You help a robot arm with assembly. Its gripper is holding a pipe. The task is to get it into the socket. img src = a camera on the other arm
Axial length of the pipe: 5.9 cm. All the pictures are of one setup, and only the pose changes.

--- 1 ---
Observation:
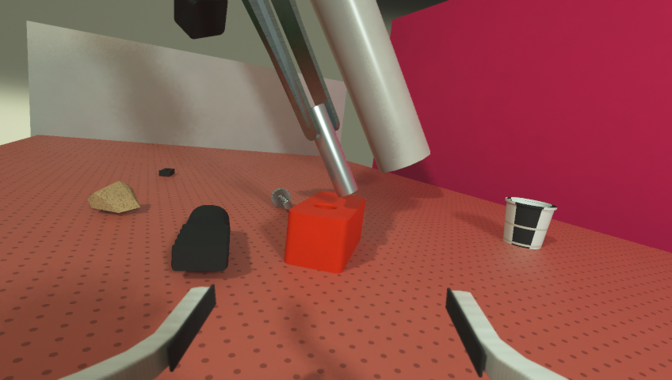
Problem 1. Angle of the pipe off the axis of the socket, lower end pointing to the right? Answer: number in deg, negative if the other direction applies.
29
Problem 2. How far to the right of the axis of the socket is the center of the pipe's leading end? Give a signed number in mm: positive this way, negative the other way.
14

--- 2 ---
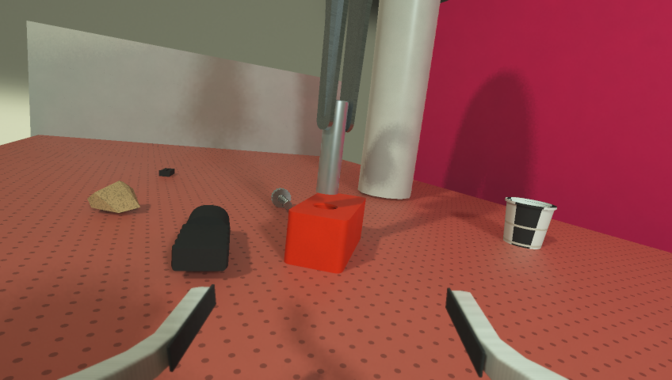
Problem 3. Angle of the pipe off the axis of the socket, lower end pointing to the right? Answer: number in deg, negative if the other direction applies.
0
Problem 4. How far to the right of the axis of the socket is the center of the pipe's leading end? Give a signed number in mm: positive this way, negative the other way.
0

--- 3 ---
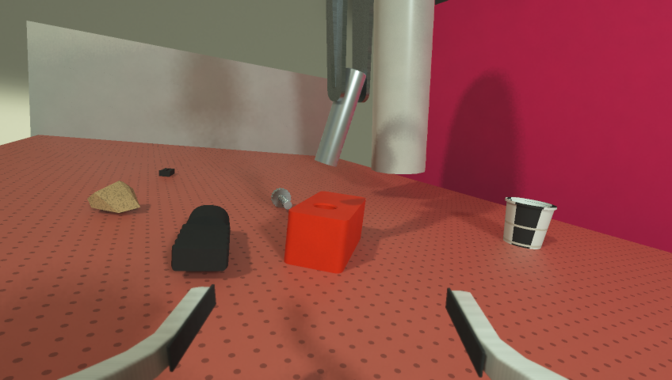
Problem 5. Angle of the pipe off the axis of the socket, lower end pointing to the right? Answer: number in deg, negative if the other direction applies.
-12
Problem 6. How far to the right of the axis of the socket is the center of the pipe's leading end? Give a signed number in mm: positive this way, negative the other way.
-3

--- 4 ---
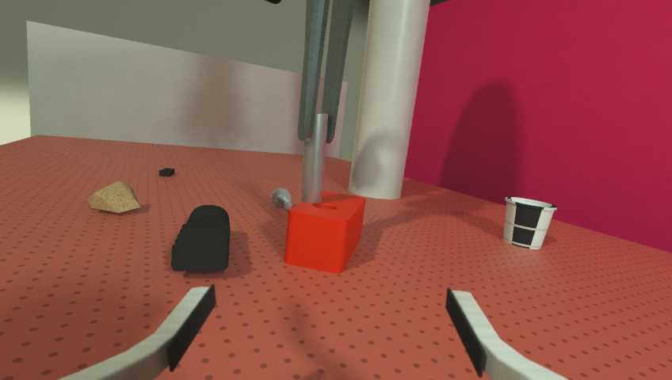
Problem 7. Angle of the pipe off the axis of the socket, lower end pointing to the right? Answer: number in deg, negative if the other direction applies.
2
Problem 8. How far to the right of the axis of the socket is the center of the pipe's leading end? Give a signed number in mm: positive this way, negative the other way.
-10

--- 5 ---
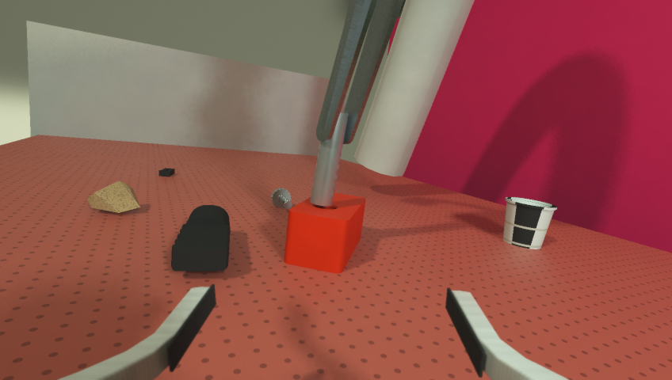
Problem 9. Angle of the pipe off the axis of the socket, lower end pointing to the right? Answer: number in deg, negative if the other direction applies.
-3
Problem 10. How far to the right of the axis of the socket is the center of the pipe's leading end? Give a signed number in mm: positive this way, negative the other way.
-3

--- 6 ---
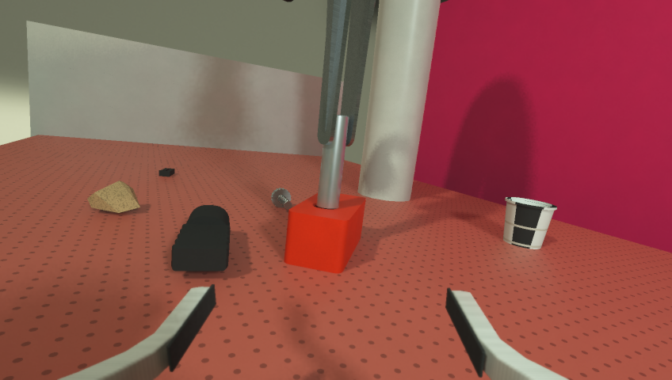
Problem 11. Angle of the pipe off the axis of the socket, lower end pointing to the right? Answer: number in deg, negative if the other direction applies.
0
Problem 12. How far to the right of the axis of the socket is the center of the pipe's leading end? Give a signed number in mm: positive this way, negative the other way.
1

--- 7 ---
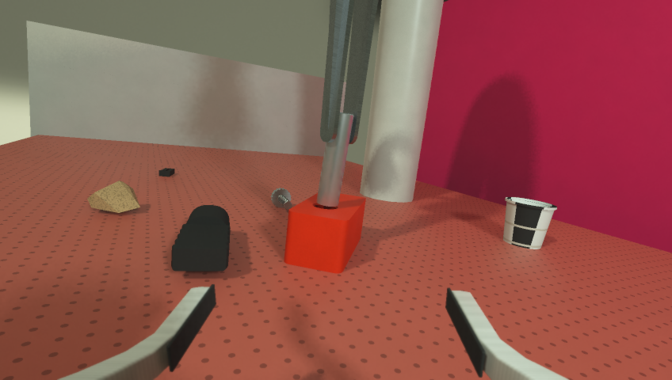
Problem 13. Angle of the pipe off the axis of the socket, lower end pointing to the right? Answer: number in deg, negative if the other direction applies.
-3
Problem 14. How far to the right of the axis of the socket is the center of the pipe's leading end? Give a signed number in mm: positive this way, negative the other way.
1

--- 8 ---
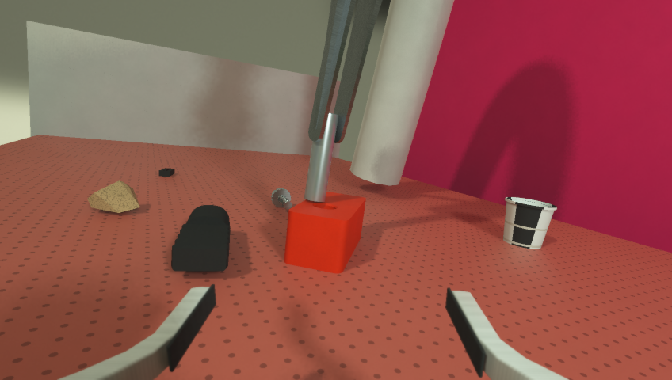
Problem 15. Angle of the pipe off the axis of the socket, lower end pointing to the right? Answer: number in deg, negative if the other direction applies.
-3
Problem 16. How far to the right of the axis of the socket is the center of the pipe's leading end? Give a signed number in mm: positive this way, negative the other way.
-8
